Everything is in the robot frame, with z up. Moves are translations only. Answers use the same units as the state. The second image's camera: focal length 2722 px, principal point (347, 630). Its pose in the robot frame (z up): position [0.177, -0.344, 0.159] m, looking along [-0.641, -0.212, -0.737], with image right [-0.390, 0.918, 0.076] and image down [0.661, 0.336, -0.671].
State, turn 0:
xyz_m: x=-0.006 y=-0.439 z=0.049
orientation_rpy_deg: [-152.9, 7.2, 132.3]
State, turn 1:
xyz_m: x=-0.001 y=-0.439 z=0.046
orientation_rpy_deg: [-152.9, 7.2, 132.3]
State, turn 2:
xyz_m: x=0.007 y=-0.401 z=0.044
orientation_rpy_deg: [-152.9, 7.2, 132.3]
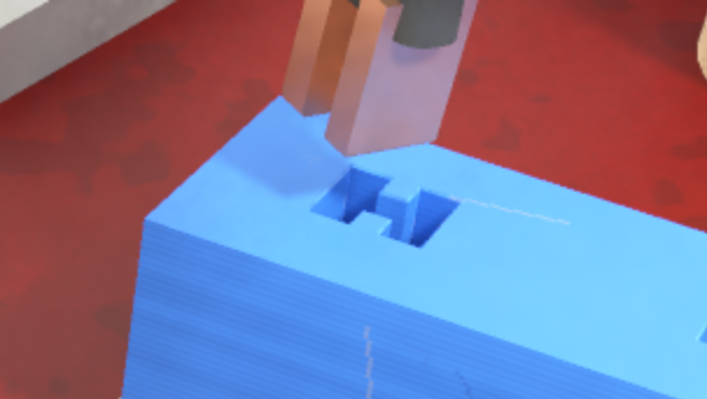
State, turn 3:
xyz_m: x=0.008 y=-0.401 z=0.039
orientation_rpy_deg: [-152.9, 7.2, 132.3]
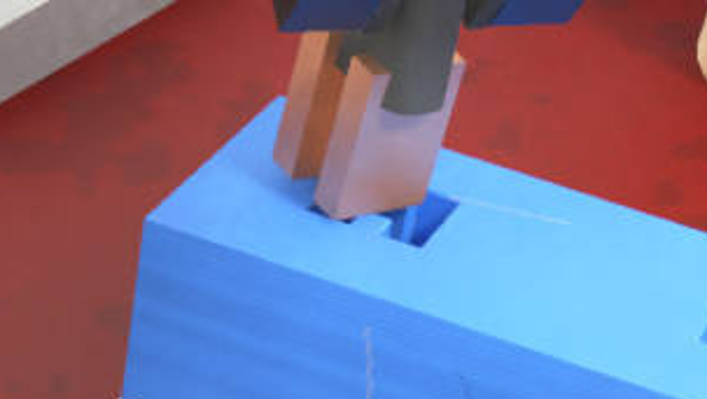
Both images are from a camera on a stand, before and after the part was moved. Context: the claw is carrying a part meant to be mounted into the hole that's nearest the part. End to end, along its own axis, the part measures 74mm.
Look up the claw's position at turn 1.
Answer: x=-0.001 y=-0.439 z=0.046

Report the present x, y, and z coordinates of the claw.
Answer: x=0.008 y=-0.401 z=0.039

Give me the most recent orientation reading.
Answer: [-152.9, 7.2, 132.3]
